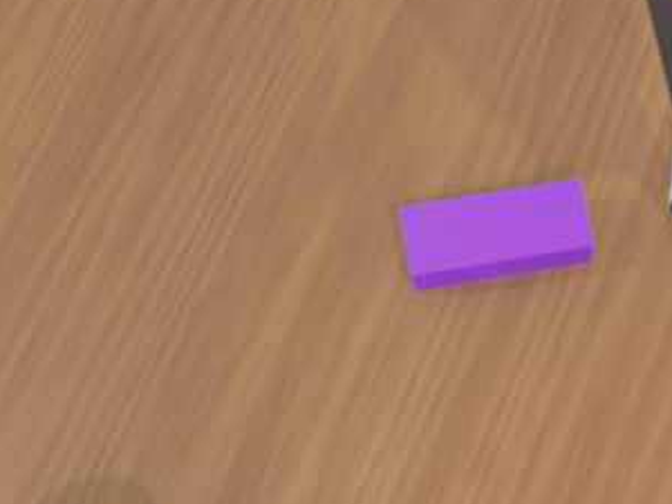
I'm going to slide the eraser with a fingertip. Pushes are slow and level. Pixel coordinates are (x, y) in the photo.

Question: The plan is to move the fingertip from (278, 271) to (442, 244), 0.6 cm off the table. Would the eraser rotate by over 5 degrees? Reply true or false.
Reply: false
